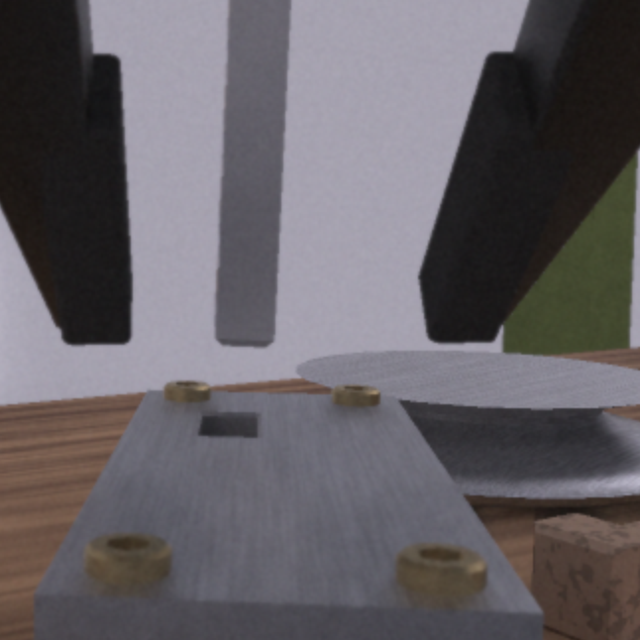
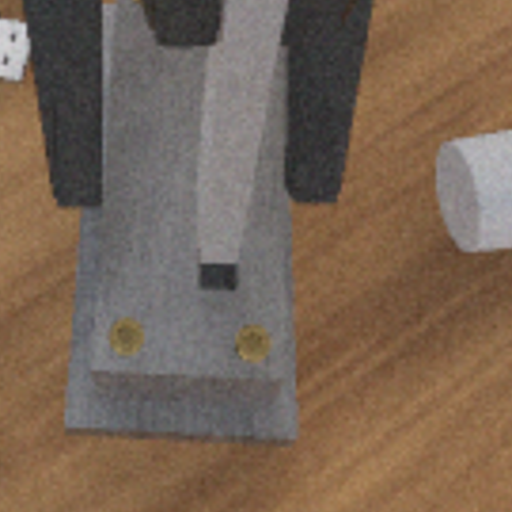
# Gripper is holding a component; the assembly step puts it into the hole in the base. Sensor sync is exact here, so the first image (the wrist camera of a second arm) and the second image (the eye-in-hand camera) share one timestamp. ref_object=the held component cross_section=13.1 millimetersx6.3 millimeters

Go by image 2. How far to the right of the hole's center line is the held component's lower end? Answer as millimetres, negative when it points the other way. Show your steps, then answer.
Lower end at (215, 226), hole at (219, 249)
Gap along the axis ≈ 9.7 mm
Pushed straight in, it lands at (211, 246)
Its miss has a component of 8.6 px to the left
Scale that way ≈ 5.75 px/mm
Offset = 8.6 / 5.75 = 1.5 mm
Final answer: -1.5
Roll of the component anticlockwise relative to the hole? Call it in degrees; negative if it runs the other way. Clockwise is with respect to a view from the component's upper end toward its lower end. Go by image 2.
3
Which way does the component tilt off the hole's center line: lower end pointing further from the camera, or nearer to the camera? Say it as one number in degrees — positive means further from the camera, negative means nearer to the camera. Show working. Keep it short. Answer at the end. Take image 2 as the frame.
If it were straight, the component would be seen about 21° from end-on
It's seen about 22° from end-on
Its upper end leans 22 - 21 = 1° further from the camera, so its lower end points nearer to the camera
Final answer: -1
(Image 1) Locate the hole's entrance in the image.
(228, 423)
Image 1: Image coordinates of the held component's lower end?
(242, 338)
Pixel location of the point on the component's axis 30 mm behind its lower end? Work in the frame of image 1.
(255, 65)
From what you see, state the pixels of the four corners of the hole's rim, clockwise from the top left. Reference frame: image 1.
(202, 412), (257, 413), (257, 436), (196, 435)
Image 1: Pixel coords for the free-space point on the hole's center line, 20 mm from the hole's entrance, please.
(231, 246)
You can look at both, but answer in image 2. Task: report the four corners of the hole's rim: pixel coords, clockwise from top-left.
(201, 212), (237, 214), (238, 289), (200, 287)
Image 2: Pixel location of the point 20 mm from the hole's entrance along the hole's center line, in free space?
(229, 208)
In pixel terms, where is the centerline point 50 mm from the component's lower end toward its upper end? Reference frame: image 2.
(235, 80)
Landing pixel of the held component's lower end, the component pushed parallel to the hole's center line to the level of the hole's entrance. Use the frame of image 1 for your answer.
(240, 425)
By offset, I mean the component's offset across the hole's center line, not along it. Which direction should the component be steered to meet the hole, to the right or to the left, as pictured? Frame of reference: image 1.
It should be steered to the left.
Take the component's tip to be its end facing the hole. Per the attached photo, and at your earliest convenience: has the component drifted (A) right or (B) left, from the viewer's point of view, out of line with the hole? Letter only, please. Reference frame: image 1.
A
